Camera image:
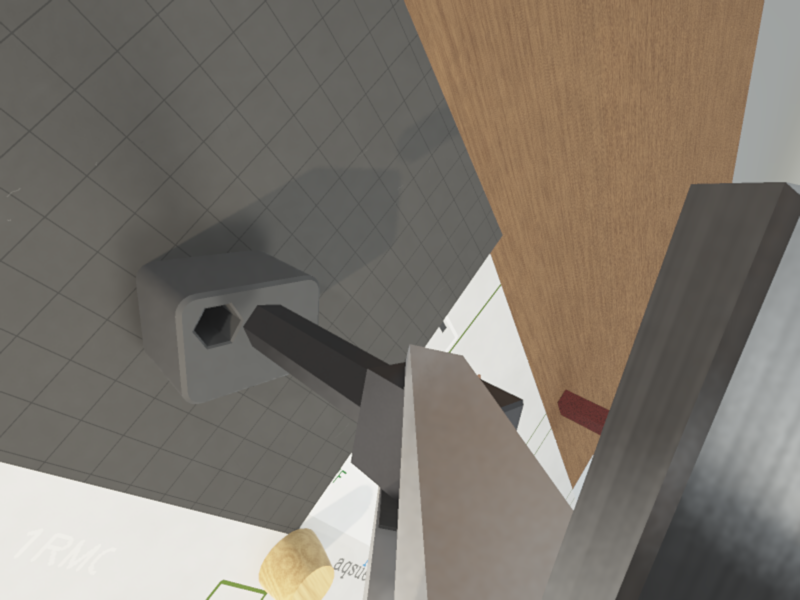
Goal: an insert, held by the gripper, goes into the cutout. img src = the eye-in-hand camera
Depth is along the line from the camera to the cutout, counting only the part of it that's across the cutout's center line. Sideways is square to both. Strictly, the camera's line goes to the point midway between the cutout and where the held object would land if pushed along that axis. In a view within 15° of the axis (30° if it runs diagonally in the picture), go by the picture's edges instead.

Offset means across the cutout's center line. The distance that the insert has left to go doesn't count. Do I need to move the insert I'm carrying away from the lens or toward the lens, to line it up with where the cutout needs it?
I need to move it toward the lens.

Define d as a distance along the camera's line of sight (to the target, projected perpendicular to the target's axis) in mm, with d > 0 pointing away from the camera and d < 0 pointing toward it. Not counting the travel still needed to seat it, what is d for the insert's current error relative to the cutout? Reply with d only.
2

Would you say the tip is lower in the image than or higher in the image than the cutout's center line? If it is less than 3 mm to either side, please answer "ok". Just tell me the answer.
higher

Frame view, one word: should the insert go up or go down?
down

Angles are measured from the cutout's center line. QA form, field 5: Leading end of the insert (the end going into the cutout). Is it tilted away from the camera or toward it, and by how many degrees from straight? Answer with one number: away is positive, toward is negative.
2°

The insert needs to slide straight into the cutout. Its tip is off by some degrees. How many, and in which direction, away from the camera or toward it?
2 degrees, away from the camera.

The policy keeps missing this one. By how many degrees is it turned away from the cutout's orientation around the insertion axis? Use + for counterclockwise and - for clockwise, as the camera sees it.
-9°

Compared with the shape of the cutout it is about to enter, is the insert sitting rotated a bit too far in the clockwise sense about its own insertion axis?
Yes

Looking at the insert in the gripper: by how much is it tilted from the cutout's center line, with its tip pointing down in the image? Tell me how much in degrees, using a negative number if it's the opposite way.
2
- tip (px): x=266, y=325
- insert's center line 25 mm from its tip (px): x=298, y=345
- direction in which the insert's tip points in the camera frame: [-0.70, -0.28, 0.66]
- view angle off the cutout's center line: 33°
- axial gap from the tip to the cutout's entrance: 23 mm
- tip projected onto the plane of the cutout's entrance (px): x=240, y=307
